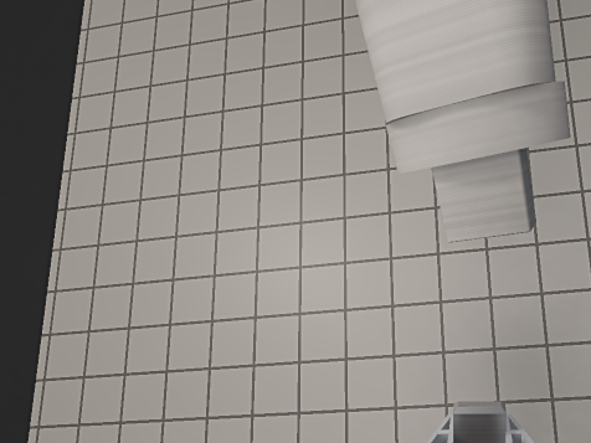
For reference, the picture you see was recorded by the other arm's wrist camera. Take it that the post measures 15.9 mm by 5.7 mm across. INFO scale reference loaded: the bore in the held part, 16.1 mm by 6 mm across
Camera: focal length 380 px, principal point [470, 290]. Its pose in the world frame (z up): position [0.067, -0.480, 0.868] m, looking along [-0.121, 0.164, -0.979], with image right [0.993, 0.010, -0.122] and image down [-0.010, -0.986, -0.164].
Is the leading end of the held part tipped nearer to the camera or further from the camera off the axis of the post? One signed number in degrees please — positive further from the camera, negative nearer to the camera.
5

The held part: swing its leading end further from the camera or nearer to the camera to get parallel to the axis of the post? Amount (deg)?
nearer, 5°
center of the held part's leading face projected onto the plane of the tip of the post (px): [492, 413]

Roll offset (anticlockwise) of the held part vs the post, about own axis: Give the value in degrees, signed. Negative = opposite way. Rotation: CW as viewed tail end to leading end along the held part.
-16
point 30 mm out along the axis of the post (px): [478, 309]
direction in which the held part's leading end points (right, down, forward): [0.20, 0.92, 0.34]
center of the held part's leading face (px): [492, 232]

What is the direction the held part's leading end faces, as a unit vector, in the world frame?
[0.15, -0.85, -0.51]
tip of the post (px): [479, 403]
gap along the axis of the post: 52.2 mm
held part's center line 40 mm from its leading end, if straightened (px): [493, 53]

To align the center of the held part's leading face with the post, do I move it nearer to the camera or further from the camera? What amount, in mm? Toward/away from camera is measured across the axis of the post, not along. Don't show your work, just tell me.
further, 5.0 mm

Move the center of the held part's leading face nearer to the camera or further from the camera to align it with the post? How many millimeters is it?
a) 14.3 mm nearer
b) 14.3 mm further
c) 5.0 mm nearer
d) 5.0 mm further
d

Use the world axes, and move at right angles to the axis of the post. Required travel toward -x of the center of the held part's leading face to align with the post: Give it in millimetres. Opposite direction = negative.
4.2

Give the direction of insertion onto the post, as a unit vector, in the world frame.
[-0.03, -0.91, -0.42]

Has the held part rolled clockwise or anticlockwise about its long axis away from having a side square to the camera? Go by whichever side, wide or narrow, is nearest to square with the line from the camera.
clockwise
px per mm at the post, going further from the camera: 1.8

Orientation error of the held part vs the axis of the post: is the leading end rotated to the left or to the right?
right

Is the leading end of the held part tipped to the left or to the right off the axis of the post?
right
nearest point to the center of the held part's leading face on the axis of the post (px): [478, 230]
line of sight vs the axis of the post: 58°
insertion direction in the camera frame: [0.01, 0.96, 0.27]
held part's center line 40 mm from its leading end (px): [459, 52]
